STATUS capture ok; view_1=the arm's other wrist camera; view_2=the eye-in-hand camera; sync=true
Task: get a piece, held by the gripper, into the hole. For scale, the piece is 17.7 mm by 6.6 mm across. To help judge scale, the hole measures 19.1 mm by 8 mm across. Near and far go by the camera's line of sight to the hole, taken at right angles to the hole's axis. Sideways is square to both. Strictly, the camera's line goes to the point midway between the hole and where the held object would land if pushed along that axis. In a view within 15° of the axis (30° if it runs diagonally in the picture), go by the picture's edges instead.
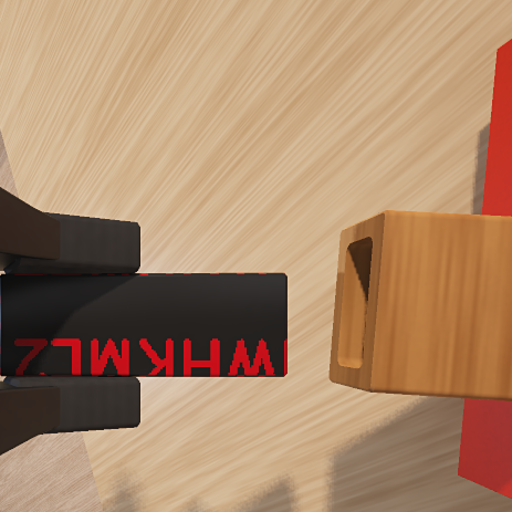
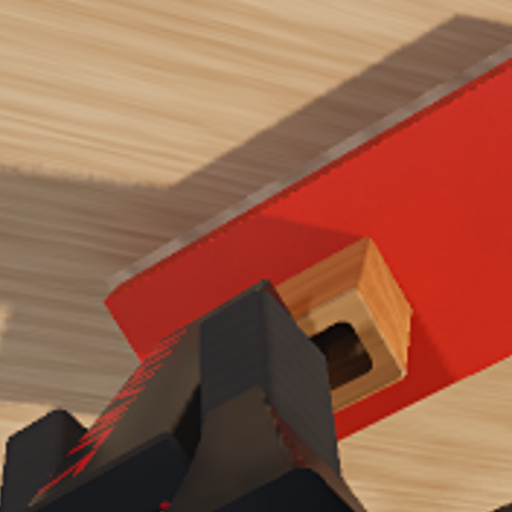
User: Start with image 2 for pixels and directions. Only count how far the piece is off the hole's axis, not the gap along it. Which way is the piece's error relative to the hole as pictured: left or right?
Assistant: Left

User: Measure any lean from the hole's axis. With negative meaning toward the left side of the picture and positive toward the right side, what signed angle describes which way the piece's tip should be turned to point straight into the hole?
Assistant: -2.0°

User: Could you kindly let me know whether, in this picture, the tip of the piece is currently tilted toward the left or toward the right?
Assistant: The tip is tilted toward the right.

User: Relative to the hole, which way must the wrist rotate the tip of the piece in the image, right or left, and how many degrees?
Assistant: Left, 2.0 degrees

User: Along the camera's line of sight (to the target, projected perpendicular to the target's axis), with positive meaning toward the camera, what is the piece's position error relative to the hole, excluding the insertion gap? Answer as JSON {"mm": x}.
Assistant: {"mm": 3.8}

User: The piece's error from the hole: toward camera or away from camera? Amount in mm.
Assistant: Toward camera, 3.8 mm.

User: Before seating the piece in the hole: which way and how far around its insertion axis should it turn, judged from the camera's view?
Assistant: clockwise 2.2°

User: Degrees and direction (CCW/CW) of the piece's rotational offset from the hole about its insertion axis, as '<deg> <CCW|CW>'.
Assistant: 2.2 CCW

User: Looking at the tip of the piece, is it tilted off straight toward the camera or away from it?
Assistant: Toward
